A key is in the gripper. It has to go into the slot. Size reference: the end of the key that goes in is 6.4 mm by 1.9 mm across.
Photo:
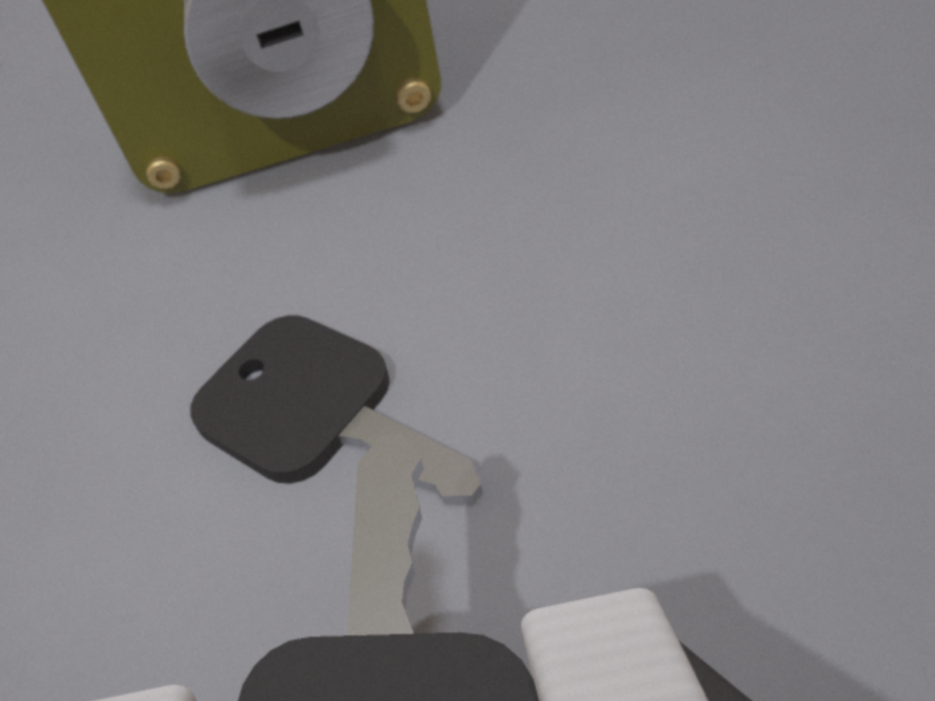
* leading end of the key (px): (392, 440)
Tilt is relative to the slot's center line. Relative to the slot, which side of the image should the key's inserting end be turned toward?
Left
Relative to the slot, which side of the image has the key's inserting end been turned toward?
Right
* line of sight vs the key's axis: 55 degrees
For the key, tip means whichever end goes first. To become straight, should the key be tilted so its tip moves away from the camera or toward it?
It should be tilted so its tip moves away from the camera.
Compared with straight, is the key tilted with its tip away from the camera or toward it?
It's tilted with its tip toward the camera.
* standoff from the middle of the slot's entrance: 79 mm
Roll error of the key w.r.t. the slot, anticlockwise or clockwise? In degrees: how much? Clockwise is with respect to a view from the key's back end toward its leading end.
1 degree clockwise
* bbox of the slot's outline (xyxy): [255, 20, 304, 49]
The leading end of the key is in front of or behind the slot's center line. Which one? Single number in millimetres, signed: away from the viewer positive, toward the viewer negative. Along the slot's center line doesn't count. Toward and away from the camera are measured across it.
5
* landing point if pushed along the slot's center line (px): (308, 57)
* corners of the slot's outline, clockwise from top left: (255, 34), (299, 20), (304, 35), (261, 49)
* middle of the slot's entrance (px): (280, 34)
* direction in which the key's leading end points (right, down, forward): [0.08, -0.77, 0.64]
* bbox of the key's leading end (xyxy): [381, 433, 404, 446]
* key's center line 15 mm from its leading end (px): (388, 581)
